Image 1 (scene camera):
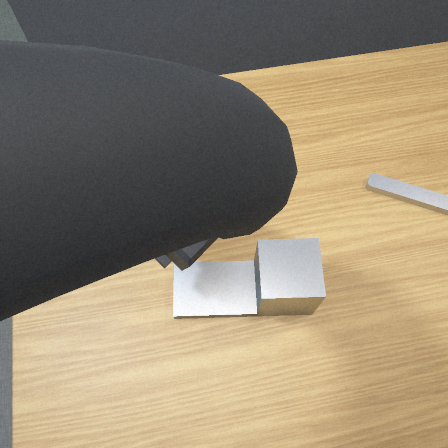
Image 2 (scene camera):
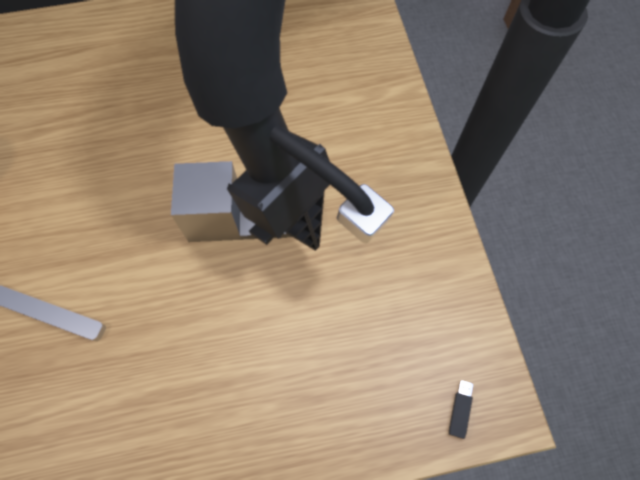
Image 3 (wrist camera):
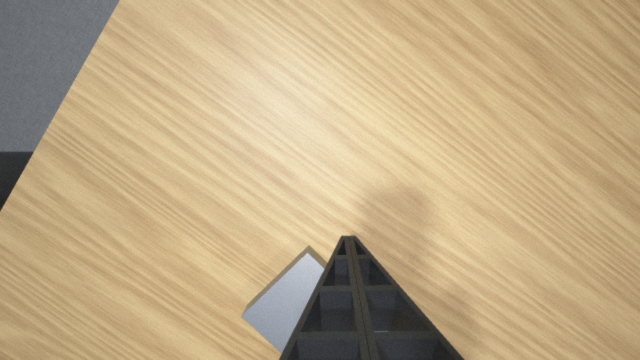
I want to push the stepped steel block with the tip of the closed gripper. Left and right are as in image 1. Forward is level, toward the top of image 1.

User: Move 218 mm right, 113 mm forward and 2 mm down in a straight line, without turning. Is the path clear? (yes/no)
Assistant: yes
